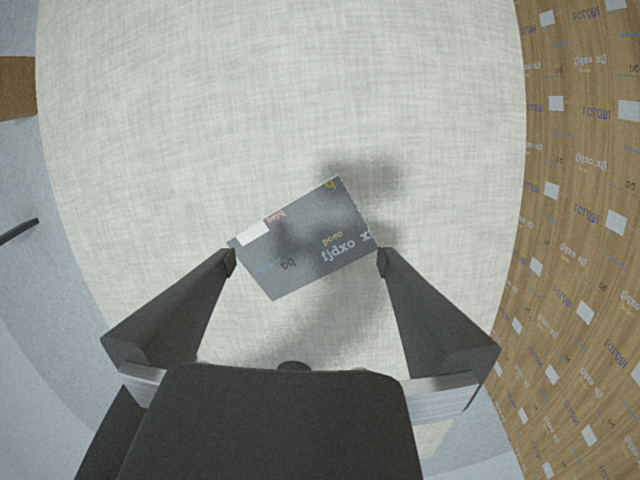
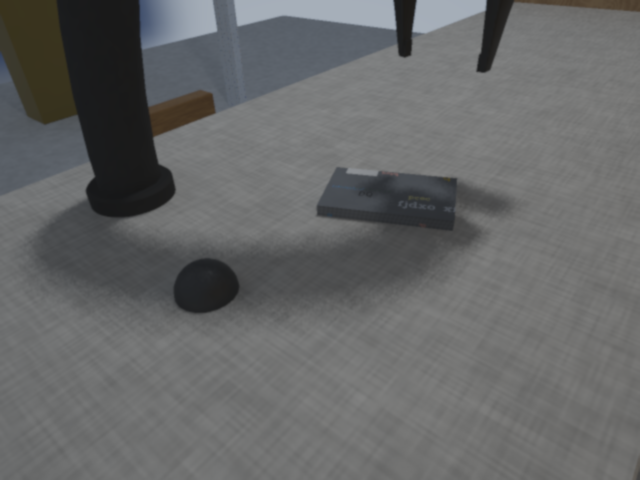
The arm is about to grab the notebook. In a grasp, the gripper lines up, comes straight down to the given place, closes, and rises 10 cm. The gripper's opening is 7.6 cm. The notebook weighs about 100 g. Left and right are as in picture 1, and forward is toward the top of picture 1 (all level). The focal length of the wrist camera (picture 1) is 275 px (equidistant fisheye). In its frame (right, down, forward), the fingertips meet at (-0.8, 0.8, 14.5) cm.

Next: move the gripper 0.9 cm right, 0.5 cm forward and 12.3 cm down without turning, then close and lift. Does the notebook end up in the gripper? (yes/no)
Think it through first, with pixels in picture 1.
Open fingertips: (282, 190) and (362, 190)
Their height above the table: 0.8 cm
Way in: clear.
The fingers overlap it by 0.4 cm from their tips.
They meet a corner or a slope.
That's too steep for friction to hold.
Answer: no

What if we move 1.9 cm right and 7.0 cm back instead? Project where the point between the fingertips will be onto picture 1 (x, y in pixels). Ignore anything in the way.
(337, 348)

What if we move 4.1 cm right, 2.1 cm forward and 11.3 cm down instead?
(358, 175)

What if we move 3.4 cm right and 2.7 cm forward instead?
(372, 206)

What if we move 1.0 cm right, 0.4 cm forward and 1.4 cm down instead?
(323, 238)
